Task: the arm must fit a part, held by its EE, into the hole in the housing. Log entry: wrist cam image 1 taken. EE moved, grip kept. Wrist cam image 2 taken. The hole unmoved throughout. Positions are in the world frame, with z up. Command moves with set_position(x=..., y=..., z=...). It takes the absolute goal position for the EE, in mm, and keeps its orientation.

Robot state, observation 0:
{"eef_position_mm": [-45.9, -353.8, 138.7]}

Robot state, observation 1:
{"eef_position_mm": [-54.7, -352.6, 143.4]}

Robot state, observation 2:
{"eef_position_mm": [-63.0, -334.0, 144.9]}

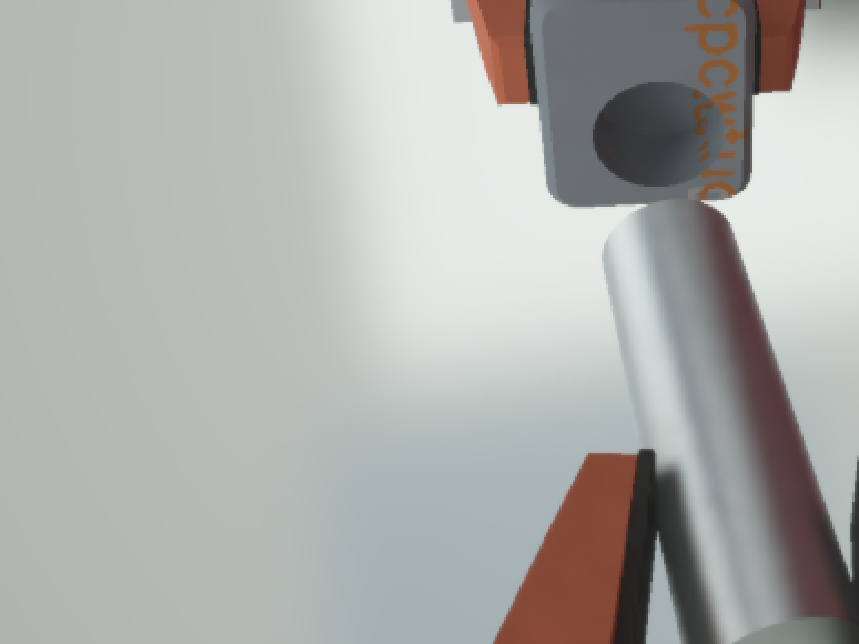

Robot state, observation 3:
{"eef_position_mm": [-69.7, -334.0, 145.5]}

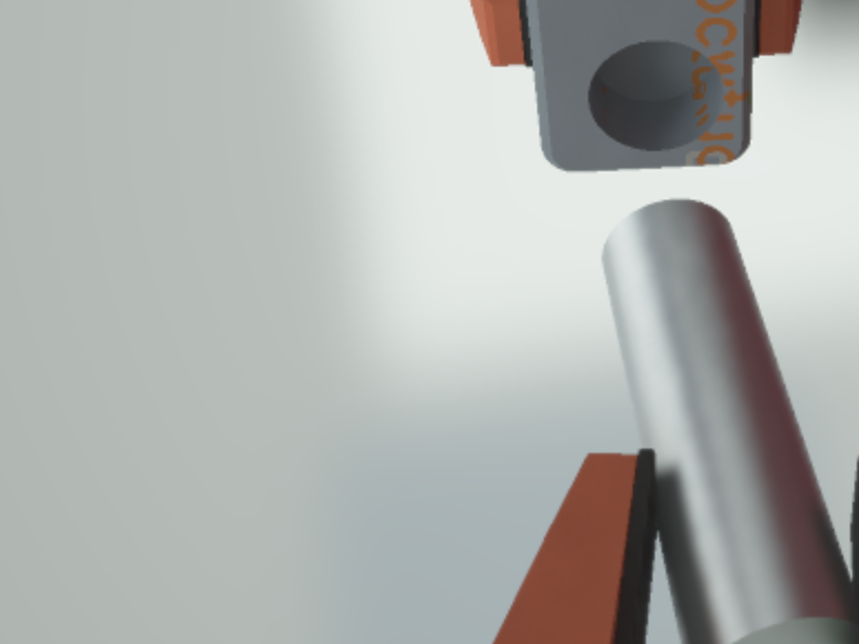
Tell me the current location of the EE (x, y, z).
[-69.7, -334.0, 145.5]
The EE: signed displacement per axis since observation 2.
[-6.7, 0.0, 0.6]
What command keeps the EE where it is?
set_position(x=-69.7, y=-334.0, z=145.5)
